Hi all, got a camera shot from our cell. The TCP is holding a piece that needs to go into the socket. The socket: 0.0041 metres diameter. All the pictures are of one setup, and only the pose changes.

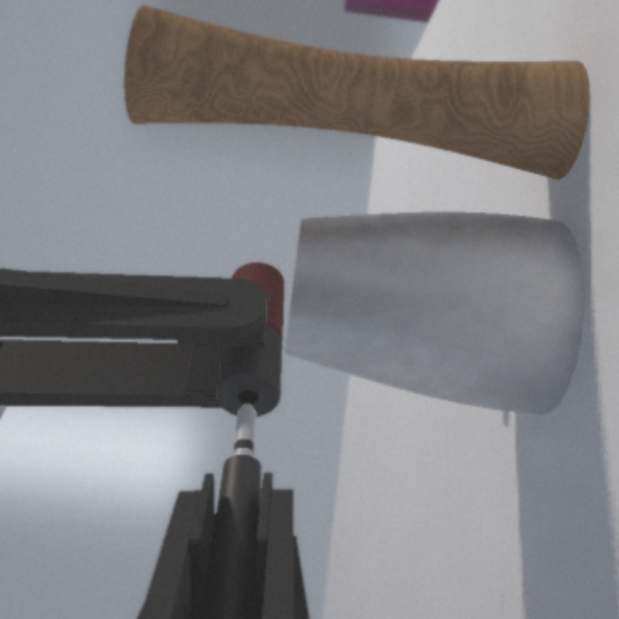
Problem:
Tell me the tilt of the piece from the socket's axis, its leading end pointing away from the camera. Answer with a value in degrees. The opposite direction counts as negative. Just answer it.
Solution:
0
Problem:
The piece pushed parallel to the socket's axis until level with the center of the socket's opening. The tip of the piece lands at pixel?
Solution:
(248, 398)

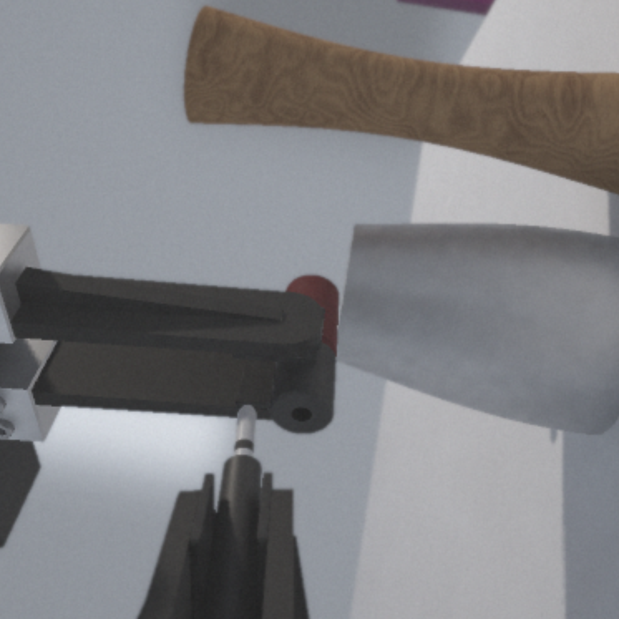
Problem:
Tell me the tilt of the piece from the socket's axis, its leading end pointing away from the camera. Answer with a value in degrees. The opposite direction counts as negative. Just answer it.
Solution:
2
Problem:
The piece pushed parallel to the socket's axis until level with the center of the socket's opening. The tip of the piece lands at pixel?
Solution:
(248, 405)

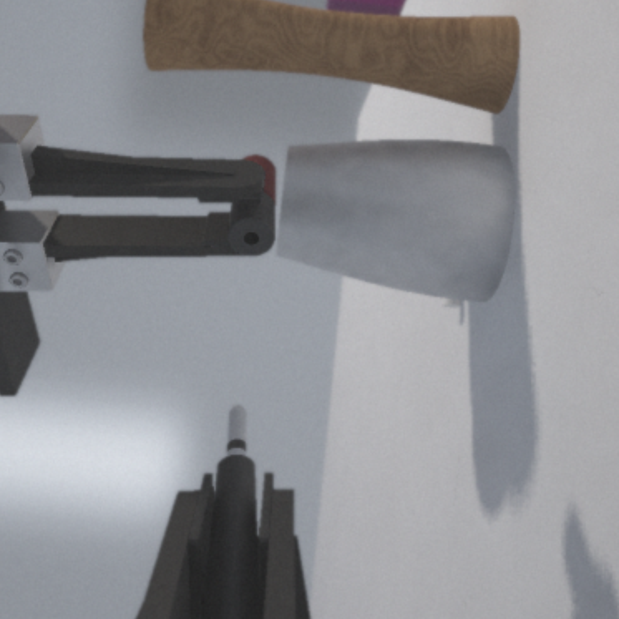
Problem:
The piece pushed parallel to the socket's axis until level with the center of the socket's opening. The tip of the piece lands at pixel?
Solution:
(250, 229)

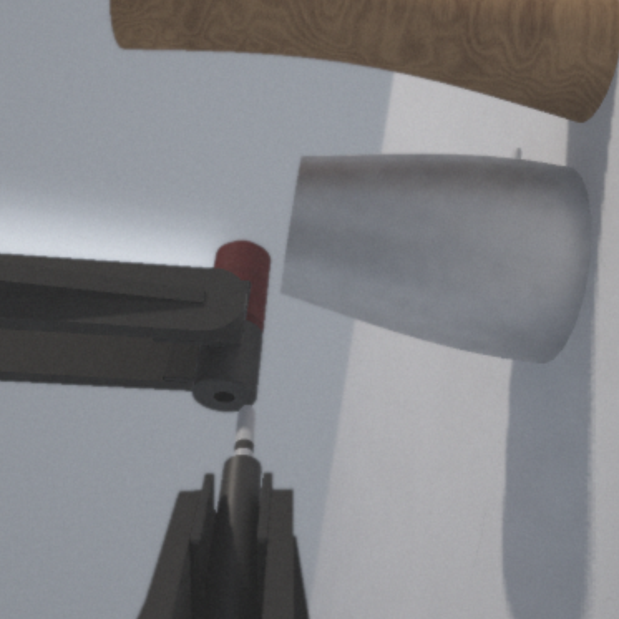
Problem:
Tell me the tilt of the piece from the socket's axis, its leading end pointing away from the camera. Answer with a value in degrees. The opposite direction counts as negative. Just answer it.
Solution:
13
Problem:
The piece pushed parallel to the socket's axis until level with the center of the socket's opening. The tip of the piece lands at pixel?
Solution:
(248, 400)

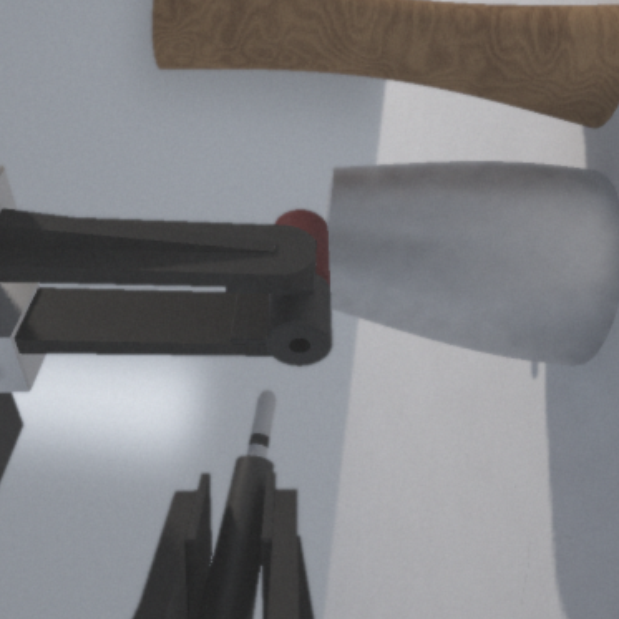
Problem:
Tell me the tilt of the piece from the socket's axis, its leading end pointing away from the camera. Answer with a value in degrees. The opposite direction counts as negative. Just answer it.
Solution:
-13
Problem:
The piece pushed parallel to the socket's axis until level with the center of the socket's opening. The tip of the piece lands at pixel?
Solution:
(269, 363)
